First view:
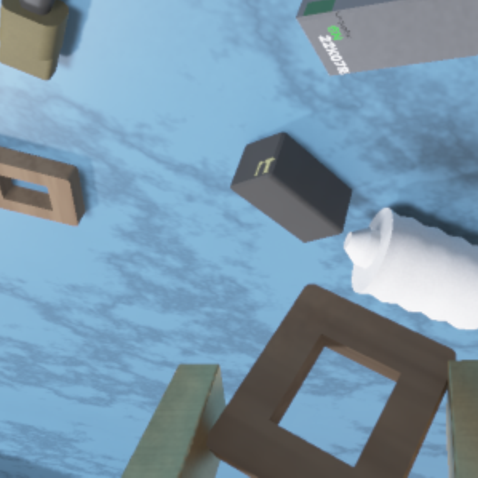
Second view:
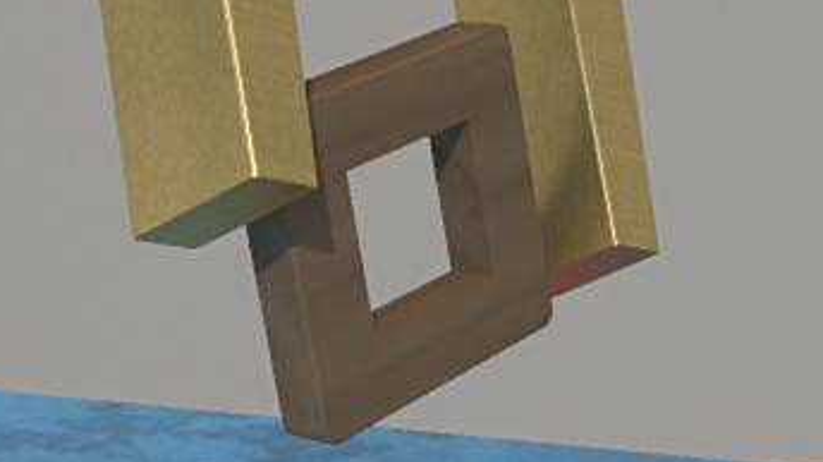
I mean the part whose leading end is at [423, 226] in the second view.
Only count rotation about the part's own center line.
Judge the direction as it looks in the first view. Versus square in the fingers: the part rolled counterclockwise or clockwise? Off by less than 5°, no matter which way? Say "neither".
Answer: clockwise
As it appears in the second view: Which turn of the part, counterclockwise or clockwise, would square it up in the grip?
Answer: clockwise
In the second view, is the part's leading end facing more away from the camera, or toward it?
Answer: toward
